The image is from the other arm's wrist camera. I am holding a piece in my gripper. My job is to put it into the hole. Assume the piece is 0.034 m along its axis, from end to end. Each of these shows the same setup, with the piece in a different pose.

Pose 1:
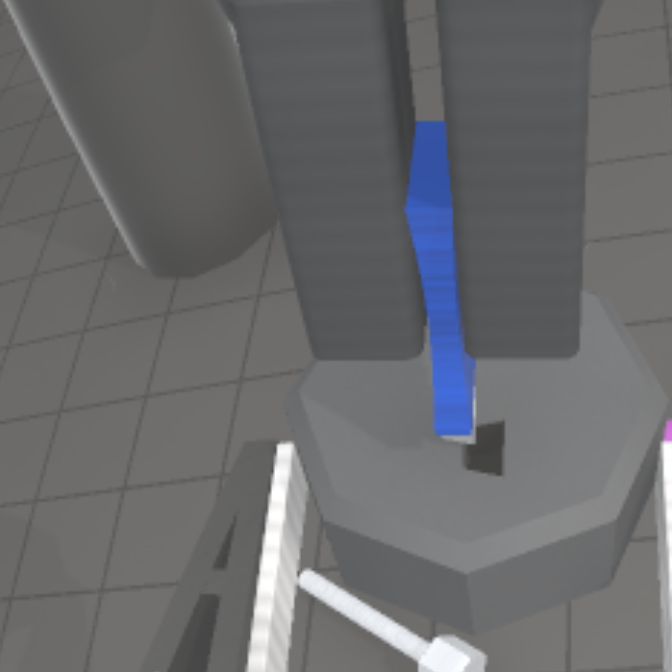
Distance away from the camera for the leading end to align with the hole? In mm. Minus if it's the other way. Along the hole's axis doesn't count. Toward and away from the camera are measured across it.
-2.4

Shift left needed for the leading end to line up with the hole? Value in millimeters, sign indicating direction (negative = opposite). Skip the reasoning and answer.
-2.1

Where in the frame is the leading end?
[459, 422]

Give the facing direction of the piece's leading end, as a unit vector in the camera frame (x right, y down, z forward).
[0.00, 0.51, 0.86]

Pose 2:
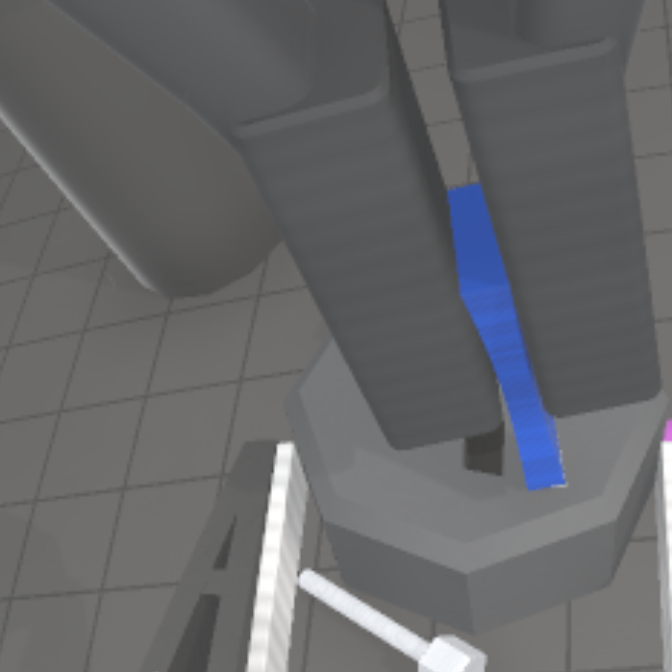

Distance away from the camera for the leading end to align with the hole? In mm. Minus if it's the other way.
3.7

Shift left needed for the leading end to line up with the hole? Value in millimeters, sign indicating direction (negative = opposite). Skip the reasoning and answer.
6.1

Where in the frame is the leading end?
[546, 466]

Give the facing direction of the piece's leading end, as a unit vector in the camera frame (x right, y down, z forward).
[0.14, 0.44, 0.88]

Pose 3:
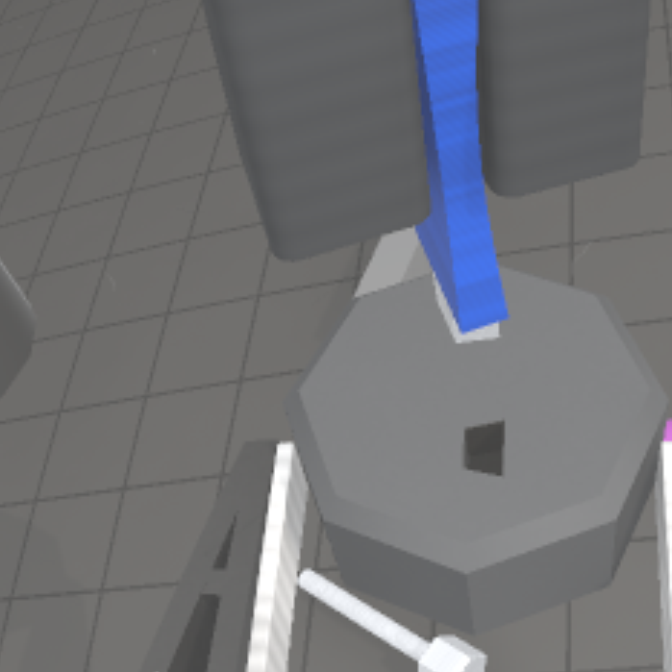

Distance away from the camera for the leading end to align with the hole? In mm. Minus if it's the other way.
8.3

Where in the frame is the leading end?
[466, 316]

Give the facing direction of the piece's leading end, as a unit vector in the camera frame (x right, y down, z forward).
[0.02, 0.46, 0.89]

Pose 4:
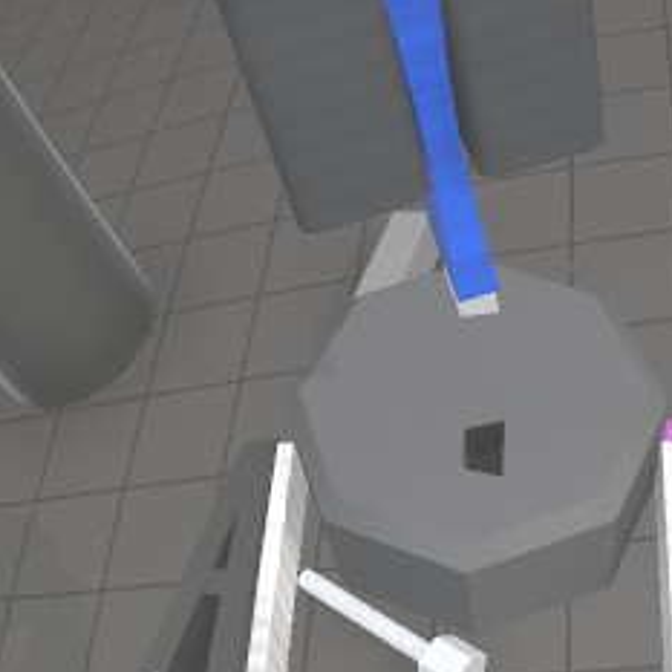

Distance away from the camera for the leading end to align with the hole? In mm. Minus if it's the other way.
-1.3

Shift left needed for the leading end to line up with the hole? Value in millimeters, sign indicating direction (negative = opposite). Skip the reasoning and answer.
0.1

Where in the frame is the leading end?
[472, 295]

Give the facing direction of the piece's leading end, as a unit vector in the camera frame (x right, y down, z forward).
[0.10, 0.51, 0.86]

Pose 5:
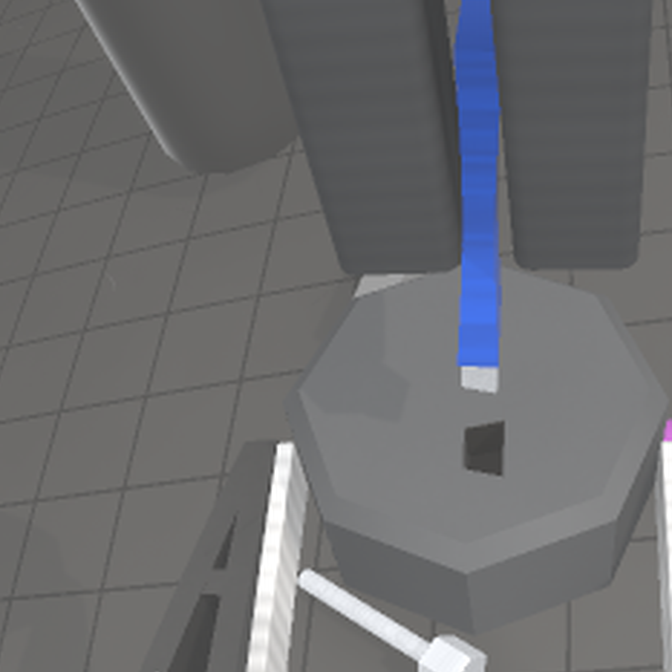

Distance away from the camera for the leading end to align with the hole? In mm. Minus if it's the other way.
0.1

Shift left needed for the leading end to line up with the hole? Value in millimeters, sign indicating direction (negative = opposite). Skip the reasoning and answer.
0.3

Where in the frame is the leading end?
[480, 372]

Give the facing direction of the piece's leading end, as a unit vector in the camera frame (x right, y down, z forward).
[-0.04, 0.66, 0.75]
